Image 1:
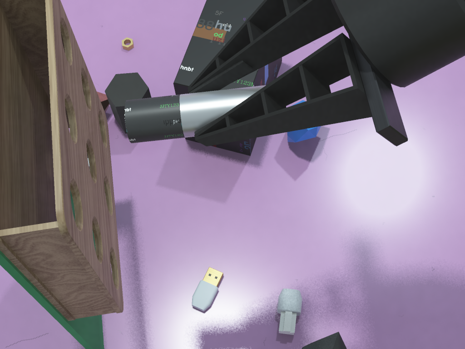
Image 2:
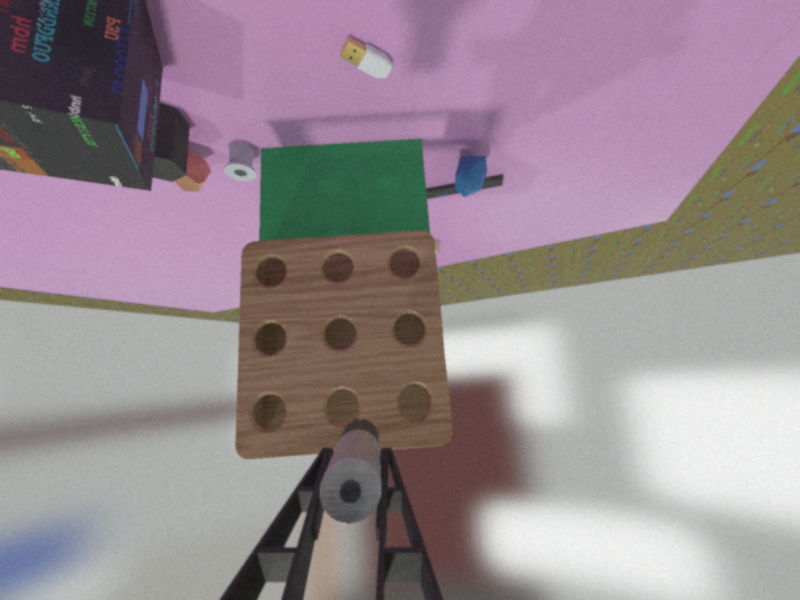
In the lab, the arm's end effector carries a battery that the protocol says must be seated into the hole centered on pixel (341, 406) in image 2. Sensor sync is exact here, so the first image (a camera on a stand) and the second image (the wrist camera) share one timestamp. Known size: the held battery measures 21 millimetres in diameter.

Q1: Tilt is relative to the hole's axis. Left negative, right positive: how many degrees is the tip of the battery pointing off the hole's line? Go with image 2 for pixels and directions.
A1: -4°
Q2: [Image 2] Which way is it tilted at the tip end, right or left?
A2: left
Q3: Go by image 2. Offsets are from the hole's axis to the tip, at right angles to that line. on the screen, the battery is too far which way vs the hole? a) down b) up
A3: a
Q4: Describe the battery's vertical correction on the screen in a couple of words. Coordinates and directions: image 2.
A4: Move it up
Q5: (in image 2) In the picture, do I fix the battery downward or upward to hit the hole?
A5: Fix it upward in the picture.
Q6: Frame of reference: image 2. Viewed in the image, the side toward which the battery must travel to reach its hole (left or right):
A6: Left
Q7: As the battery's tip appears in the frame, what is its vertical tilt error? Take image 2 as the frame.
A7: Tip tilted up
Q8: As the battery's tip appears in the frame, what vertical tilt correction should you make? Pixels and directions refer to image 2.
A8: Tip tilted down
